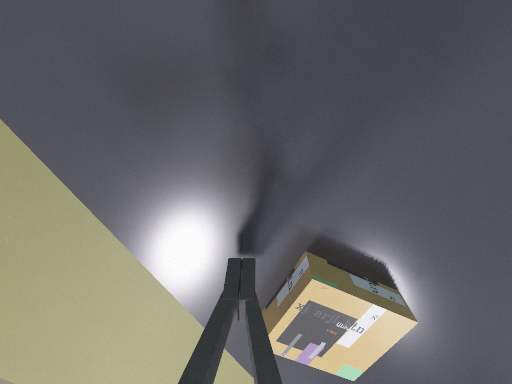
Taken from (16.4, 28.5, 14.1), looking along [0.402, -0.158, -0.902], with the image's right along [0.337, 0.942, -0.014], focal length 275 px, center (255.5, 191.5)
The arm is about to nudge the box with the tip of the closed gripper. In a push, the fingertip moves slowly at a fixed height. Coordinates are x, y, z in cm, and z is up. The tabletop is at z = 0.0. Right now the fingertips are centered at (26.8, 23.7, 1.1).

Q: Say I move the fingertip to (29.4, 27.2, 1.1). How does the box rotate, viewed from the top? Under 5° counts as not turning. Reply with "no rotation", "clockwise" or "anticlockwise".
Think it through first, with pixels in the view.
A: The push goes from (242, 268) to (309, 285).
In the view, it goes mostly right.
The center of mass is at (330, 319).
The push's line passes above the center of mass.
Pushing right, above the center of mass, turns it clockwise.
Answer: clockwise
